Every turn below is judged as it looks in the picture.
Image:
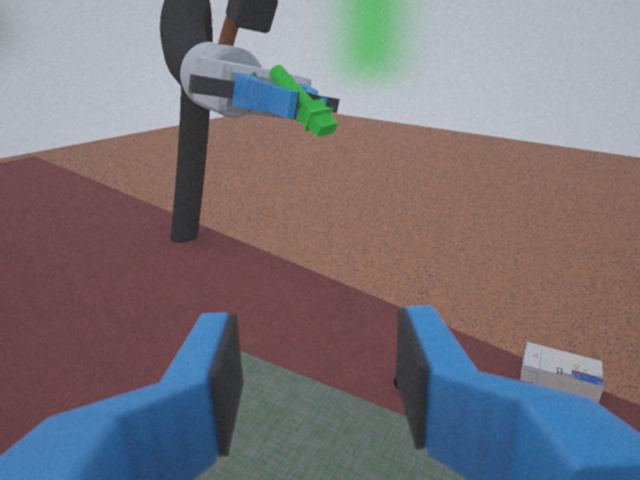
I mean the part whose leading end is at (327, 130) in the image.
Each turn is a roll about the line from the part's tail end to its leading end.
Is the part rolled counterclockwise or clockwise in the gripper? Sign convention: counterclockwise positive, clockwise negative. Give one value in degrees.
10
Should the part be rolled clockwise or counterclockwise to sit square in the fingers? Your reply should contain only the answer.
clockwise
